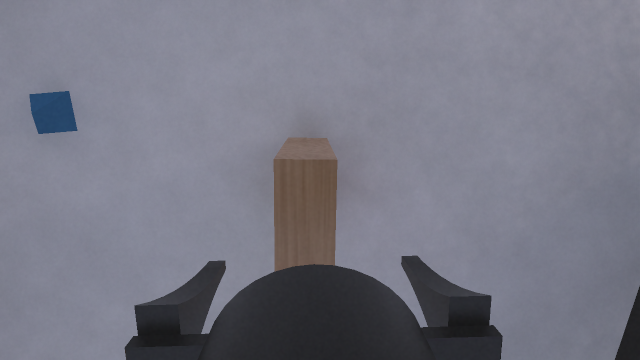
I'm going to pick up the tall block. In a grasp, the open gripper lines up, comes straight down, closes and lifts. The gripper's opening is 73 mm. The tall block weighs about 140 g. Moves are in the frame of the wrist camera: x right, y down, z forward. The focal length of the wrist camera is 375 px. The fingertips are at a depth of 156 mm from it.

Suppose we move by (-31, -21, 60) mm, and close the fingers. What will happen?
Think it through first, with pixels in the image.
Open fingertips: (198, 204) and (325, 201)
Their height above the table: 88 mm
Way in: a finger hits the tall block at (336, 213).
Answer: A finger hits the tall block on the way in.
